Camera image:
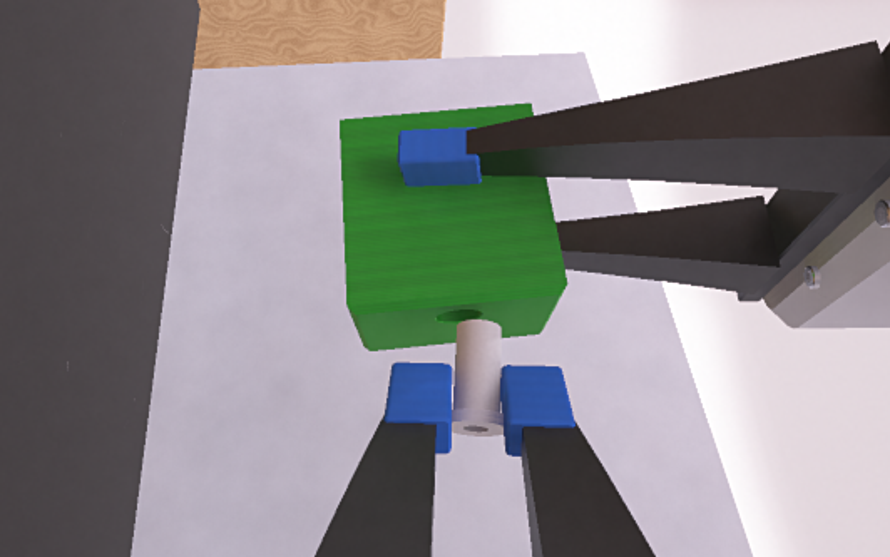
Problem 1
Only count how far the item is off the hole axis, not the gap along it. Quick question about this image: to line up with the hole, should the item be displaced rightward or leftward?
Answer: It should be displaced leftward.
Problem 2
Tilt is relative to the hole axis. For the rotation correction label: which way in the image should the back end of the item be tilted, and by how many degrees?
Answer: Right, 9.2°
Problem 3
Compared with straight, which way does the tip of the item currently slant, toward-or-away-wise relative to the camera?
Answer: Away from the camera
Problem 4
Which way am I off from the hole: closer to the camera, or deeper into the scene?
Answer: Closer to the camera.
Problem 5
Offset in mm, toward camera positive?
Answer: 4.0 mm
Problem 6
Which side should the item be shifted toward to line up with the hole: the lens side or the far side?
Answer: the far side
